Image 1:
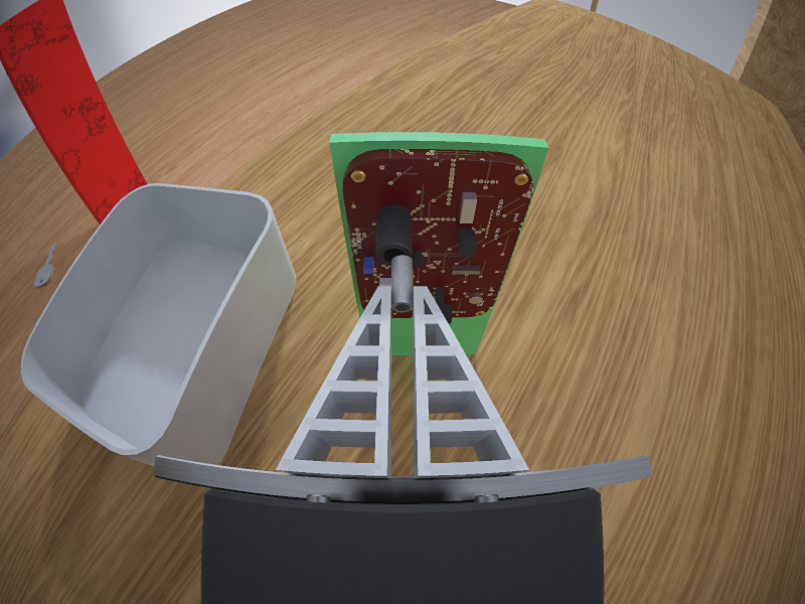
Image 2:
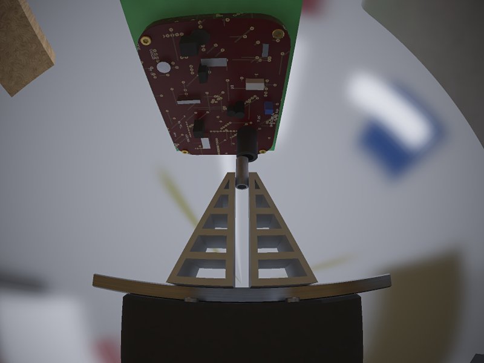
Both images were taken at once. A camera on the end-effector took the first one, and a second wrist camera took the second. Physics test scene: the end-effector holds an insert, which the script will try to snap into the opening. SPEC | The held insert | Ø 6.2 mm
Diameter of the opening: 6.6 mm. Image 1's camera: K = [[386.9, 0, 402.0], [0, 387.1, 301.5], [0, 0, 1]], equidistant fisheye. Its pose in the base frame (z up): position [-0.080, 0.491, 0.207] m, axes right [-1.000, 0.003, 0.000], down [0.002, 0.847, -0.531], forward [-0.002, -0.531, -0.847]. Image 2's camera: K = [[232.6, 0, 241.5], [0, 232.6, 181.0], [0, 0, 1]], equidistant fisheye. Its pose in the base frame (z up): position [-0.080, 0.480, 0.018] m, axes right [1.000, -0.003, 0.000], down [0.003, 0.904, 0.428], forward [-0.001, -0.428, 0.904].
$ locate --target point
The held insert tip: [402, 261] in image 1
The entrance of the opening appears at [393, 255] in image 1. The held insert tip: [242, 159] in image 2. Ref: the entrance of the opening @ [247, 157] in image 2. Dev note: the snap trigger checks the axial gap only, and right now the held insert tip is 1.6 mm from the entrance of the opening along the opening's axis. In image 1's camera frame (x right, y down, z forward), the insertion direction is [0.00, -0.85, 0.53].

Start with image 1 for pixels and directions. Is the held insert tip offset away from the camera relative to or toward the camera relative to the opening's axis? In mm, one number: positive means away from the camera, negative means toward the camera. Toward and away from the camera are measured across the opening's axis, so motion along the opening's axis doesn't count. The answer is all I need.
0.6

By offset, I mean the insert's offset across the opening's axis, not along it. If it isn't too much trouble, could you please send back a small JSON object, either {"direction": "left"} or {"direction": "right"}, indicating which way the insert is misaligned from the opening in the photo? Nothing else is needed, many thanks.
{"direction": "right"}

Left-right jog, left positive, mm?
2.4 mm
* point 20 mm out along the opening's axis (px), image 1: [393, 314]
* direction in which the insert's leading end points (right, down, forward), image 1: [-0.01, -0.88, 0.47]
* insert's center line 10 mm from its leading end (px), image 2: [242, 177]
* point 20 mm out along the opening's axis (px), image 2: [247, 194]
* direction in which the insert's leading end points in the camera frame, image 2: [0.01, -0.87, 0.49]
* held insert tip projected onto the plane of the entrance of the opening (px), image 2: [242, 156]
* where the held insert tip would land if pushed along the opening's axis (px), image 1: [402, 257]

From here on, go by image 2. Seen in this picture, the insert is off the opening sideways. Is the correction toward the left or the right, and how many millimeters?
Toward the right, 2.4 mm
